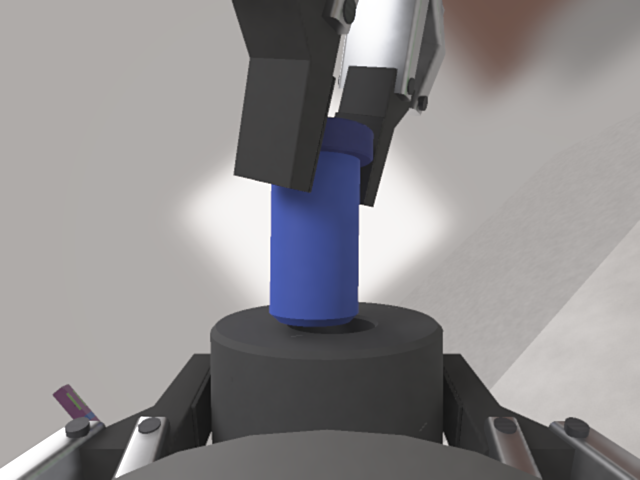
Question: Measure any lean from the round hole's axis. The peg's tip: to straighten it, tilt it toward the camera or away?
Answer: Away, by 2°.
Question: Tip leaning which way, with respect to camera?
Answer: Toward the camera.
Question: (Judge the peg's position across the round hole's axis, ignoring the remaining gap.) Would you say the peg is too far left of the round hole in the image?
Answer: Yes
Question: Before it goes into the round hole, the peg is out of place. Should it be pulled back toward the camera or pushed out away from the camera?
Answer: Pushed out
